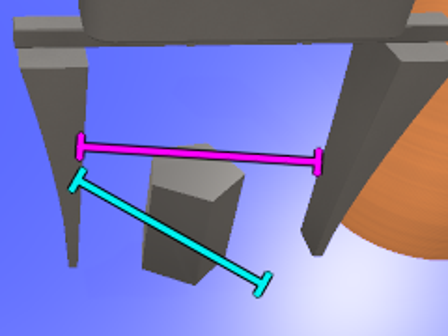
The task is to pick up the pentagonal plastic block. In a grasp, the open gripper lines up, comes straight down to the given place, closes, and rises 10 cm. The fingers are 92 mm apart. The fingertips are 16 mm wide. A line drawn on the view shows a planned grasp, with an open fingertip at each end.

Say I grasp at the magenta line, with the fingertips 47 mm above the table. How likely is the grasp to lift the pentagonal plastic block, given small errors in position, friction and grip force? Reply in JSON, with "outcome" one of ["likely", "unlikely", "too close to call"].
{"outcome": "unlikely"}
